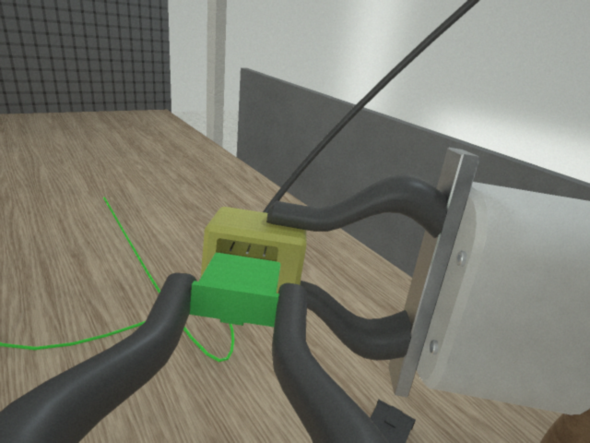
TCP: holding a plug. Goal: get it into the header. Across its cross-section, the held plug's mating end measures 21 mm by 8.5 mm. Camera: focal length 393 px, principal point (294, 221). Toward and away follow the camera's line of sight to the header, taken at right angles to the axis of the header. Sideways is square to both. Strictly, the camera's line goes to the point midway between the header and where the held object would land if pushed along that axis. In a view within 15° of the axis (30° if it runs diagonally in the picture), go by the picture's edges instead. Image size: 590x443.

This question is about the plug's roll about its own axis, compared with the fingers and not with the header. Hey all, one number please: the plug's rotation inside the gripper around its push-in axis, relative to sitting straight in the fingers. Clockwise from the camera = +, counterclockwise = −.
4°
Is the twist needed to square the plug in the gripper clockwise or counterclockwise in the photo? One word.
counterclockwise
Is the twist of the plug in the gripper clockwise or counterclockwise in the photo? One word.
clockwise
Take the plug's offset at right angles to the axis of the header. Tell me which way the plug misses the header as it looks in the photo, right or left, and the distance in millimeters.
Right, 1.6 millimeters
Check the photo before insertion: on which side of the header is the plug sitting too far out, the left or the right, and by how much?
The right, 1.6 mm
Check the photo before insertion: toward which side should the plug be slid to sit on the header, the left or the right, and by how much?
The left, 1.6 mm
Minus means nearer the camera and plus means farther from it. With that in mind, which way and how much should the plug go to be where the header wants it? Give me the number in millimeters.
+1.6 mm
